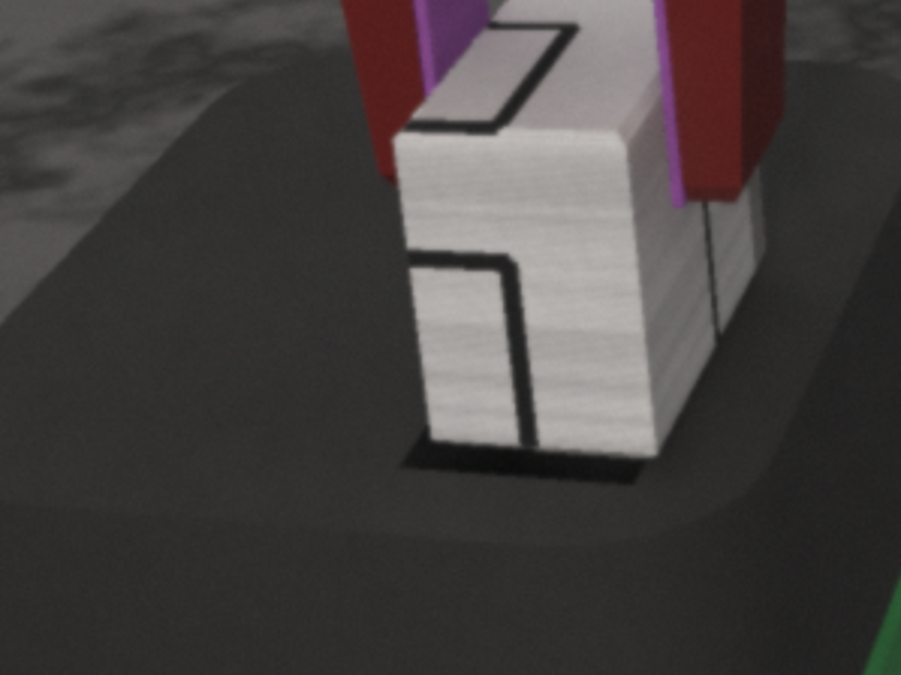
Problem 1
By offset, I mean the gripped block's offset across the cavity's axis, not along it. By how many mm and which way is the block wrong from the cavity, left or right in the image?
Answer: 1.8 mm right

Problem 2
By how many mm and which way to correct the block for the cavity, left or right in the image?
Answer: 1.8 mm left

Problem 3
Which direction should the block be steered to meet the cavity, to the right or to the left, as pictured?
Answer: It should be steered to the left.
